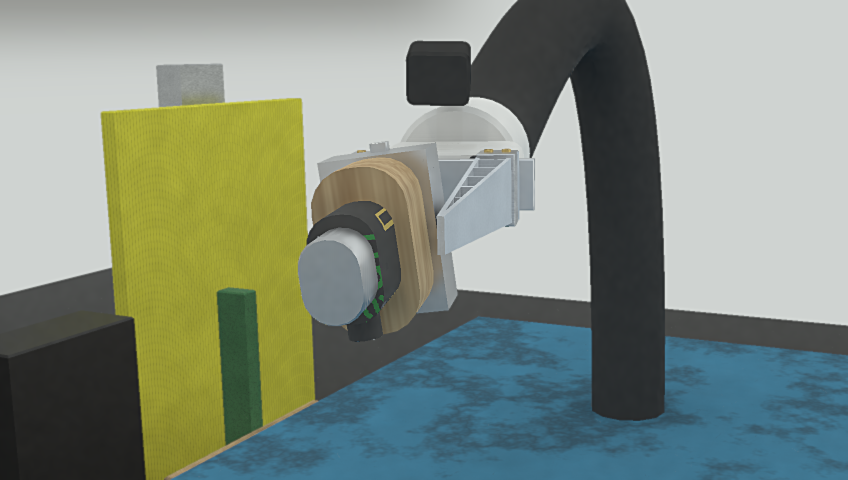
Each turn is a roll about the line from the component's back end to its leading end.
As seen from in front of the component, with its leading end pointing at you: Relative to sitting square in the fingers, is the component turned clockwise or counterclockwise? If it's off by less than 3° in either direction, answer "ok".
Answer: counterclockwise

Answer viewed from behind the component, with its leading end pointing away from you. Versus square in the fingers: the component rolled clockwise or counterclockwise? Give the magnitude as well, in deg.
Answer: clockwise, 7°

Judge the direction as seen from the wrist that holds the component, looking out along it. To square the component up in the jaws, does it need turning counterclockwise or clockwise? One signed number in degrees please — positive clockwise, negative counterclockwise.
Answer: -7

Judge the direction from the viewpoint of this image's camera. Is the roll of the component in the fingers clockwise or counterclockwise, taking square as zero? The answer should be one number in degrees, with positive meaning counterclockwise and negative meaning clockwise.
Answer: 7
